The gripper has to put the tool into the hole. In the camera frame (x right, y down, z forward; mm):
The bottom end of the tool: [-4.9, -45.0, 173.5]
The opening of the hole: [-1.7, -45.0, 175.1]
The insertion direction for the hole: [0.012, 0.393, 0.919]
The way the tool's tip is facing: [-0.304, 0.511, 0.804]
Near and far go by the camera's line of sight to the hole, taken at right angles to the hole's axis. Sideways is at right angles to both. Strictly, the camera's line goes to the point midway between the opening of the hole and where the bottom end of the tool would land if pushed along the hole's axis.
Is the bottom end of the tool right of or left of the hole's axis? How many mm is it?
left, 3.2 mm
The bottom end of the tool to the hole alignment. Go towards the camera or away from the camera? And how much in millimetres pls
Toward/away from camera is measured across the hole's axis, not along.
away, 0.5 mm
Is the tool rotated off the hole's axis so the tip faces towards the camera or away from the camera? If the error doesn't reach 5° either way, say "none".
towards
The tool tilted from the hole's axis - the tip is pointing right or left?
left
